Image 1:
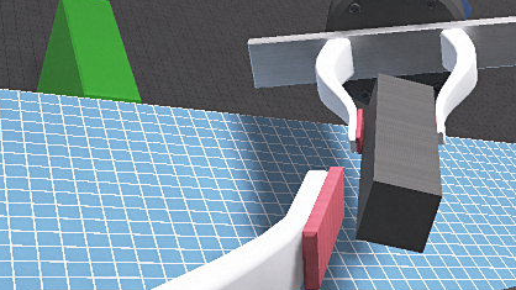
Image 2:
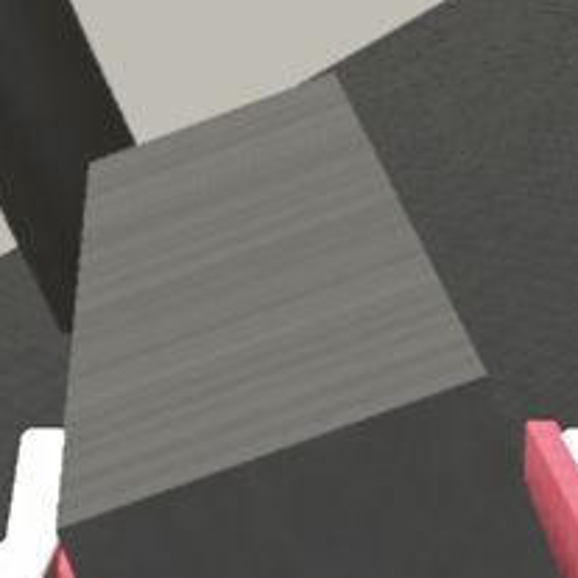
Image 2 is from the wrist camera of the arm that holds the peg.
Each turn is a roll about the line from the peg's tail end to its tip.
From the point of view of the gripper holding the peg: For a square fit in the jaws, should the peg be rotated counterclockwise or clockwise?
clockwise

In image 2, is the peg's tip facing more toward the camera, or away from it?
away

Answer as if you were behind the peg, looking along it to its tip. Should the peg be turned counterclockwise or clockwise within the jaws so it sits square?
clockwise

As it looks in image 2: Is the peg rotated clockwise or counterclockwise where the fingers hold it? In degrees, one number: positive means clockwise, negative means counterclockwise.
-21

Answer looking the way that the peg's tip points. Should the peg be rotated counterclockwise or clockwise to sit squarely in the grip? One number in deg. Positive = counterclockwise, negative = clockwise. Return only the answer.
-21
